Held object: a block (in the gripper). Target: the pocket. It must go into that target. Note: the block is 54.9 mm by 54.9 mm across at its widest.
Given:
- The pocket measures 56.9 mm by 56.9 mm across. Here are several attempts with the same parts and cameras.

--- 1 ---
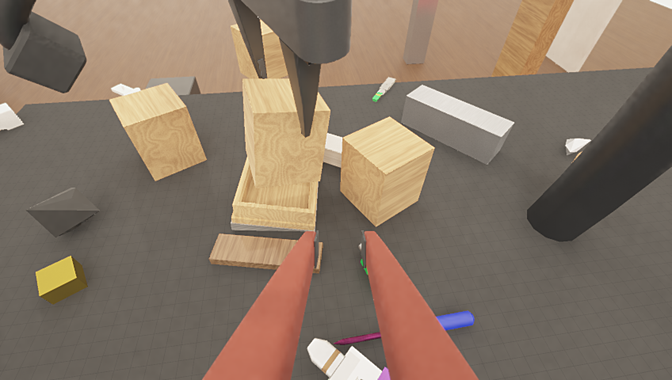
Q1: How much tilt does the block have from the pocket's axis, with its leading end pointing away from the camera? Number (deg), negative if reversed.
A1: -6

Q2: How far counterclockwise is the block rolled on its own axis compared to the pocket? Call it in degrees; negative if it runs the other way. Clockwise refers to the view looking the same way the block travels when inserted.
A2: +20

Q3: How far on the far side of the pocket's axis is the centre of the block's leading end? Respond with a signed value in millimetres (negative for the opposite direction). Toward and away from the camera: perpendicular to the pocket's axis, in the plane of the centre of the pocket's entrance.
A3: +5.1

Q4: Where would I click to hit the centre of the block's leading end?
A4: (281, 165)

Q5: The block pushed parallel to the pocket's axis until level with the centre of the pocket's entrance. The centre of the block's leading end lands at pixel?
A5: (281, 176)

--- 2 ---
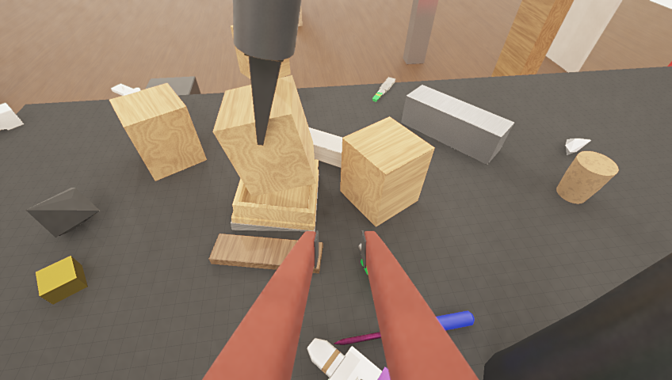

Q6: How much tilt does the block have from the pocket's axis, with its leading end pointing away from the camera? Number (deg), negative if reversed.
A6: -2

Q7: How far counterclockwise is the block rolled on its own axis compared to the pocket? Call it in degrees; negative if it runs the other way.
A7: +6

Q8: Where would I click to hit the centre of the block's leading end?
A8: (284, 167)

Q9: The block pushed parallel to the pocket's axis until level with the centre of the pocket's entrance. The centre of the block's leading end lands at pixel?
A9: (283, 180)

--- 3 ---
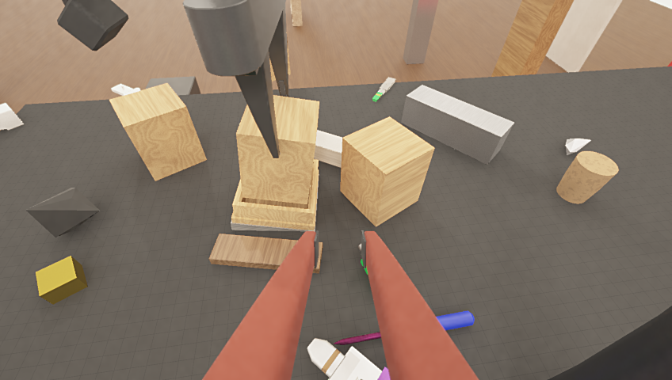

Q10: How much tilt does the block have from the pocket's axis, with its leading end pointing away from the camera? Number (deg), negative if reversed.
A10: 0

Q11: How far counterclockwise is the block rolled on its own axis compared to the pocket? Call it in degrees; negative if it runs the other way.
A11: 0

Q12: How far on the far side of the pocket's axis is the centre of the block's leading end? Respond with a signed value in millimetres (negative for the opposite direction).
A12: 0.0

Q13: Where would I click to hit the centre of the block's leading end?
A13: (279, 178)

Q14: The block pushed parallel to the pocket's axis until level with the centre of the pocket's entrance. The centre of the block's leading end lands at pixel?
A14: (279, 180)

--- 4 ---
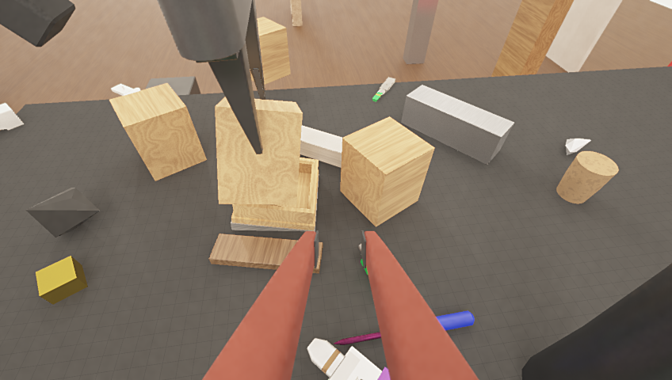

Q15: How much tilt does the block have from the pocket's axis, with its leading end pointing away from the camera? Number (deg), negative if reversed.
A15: -25

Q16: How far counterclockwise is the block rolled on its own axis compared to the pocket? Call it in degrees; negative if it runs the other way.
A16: +9

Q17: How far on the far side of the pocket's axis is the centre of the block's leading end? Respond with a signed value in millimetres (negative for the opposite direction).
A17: -28.4

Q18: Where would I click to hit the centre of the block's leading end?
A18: (259, 189)

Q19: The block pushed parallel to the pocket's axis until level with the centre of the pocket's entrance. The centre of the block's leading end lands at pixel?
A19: (260, 204)

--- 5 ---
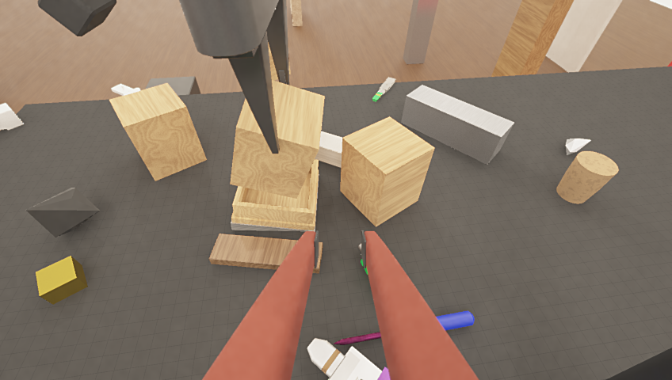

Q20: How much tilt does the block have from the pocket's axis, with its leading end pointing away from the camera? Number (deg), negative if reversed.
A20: +10

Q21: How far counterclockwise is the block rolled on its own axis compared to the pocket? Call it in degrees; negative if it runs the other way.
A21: 0

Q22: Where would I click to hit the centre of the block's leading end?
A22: (269, 165)

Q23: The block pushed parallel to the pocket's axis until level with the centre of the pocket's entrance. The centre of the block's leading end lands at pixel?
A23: (269, 179)
